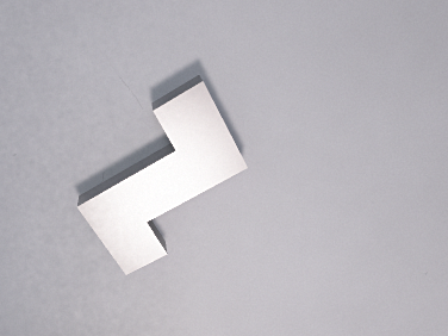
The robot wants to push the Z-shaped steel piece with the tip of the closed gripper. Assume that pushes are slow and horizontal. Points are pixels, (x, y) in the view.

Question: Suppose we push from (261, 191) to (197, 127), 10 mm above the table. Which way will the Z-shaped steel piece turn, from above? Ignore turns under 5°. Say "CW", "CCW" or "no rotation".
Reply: CCW
